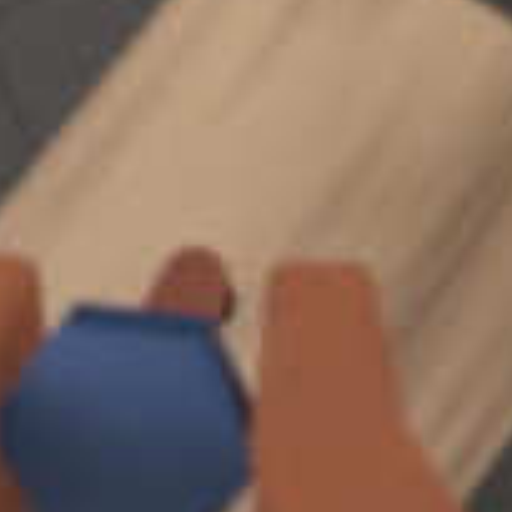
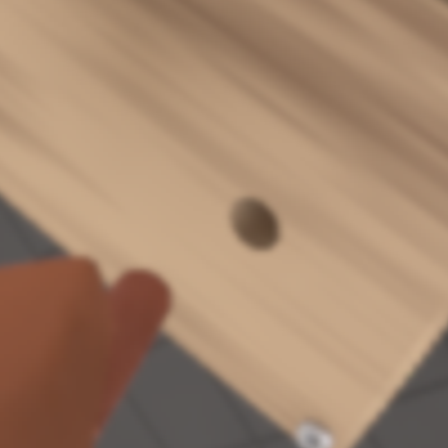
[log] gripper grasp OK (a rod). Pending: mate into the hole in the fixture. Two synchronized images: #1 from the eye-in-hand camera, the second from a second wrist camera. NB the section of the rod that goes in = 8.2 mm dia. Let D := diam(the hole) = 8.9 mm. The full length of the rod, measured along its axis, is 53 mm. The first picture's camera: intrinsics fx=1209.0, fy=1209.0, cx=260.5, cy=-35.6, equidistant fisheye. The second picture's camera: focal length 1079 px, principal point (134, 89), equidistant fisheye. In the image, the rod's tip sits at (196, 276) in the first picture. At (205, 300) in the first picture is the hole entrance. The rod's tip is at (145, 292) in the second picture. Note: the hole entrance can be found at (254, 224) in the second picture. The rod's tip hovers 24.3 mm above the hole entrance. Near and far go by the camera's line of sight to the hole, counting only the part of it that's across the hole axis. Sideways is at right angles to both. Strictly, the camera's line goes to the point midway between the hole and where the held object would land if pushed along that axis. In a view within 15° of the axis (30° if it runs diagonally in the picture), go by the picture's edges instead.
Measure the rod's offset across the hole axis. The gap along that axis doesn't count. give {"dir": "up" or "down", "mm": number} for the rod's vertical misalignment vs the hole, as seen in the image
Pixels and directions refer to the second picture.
{"dir": "up", "mm": 2.1}
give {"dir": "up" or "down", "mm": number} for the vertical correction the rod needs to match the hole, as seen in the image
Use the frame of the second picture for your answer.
{"dir": "down", "mm": 2.1}
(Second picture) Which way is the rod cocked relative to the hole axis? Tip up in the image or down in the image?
Up
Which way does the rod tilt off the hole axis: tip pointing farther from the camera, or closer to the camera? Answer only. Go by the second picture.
Farther
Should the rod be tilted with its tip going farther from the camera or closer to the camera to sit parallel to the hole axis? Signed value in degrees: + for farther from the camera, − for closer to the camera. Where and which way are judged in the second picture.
-18
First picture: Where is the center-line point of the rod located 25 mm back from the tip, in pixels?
(168, 340)
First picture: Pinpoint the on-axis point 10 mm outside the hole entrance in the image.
(196, 294)
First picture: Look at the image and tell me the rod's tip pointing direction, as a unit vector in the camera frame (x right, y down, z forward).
[0.06, -0.01, 1.00]
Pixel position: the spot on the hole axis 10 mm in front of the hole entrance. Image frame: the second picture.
(216, 255)
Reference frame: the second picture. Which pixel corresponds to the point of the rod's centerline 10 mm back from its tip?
(121, 330)
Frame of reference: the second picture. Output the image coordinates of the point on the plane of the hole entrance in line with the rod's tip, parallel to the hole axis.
(246, 212)
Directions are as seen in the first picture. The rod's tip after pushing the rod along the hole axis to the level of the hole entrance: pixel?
(218, 293)
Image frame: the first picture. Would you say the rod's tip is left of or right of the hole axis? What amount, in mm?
1.8 mm right
